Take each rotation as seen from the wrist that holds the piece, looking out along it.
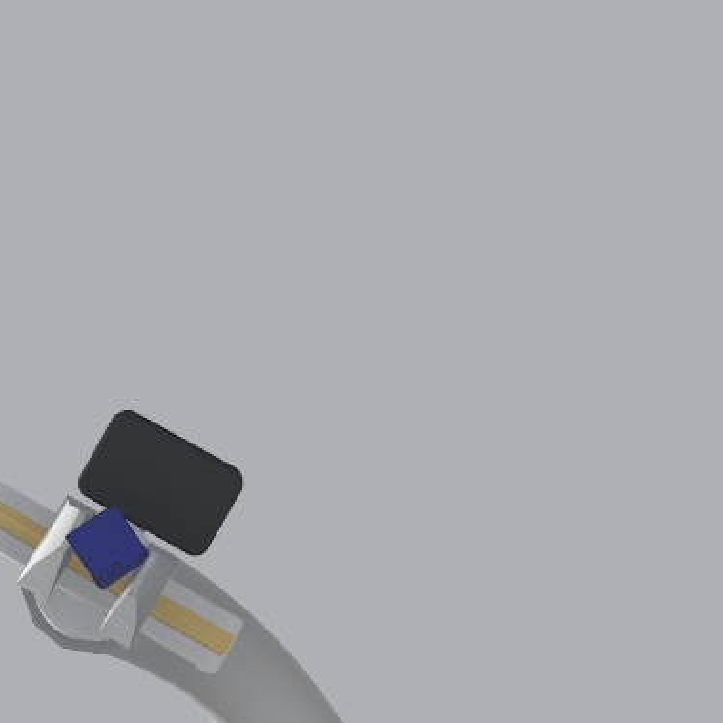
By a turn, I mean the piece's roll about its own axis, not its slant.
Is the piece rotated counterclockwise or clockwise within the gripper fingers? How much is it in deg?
counterclockwise, 27°
